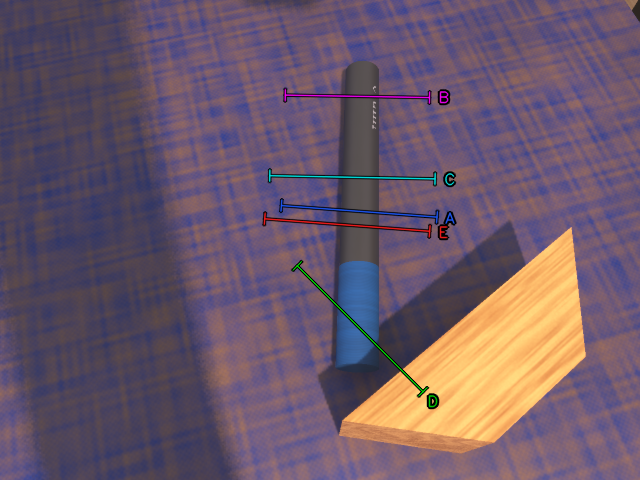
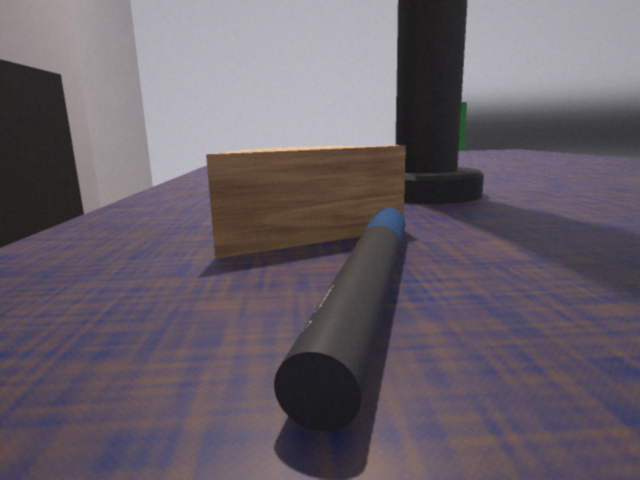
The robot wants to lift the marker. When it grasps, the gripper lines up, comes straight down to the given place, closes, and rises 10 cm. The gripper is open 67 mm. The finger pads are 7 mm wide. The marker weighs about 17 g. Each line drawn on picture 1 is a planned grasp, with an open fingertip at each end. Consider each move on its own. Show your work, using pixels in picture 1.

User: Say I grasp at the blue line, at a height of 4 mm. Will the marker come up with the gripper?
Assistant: Open fingertips: (281, 205) and (436, 217)
Way in: clear.
The fingers overlap it by 13 mm from their tips.
Width at the pads: 15 mm
Once gripped, the pads press on it head-on.
Weight: about 17 g
Center of mass: (360, 203), 1 mm horizontally from the middle of where it's gripped
The pads can hold that.
Answer: Yes

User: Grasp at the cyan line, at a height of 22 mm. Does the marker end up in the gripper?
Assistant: Open fingertips: (269, 175) and (435, 178)
Way in: clear.
Between the pads: nothing. They close 6 mm short of it.
Answer: No.

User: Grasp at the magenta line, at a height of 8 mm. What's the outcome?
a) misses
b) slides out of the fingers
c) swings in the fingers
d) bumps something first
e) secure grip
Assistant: Open fingertips: (285, 95) and (429, 97)
Way in: clear.
The fingers overlap it by 8 mm from their tips.
Width at the pads: 15 mm
Once gripped, the pads press on it about 5° from head-on.
Weight: about 17 g
Center of mass: (360, 203), 56 mm horizontally from the middle of where it's gripped
The pads can hold that.
Answer: e
